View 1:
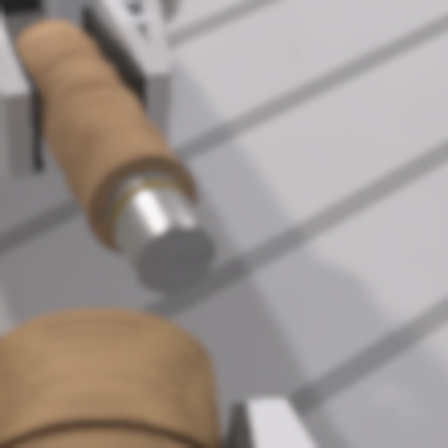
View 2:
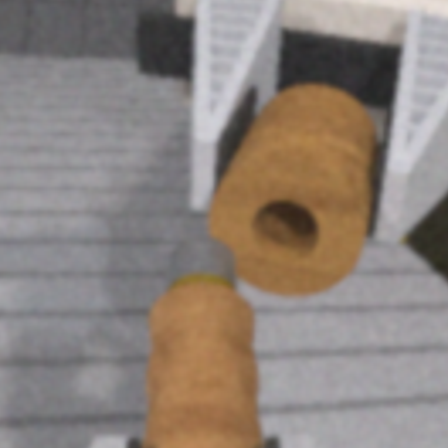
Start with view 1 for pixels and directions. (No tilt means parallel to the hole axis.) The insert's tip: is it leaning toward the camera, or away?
toward
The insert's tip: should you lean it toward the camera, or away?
away
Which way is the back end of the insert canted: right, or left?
It's canted left.
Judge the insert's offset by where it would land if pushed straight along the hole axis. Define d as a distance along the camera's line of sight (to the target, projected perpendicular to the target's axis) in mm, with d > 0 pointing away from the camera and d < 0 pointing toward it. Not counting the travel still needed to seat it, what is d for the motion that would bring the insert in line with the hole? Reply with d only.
1.3
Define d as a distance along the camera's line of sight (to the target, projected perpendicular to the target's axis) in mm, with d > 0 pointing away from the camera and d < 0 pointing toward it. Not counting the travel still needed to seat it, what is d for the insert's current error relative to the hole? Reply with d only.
-1.3
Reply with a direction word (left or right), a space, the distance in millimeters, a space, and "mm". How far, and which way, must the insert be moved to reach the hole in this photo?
left 9.4 mm
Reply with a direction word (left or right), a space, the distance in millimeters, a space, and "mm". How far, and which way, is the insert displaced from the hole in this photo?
right 9.4 mm
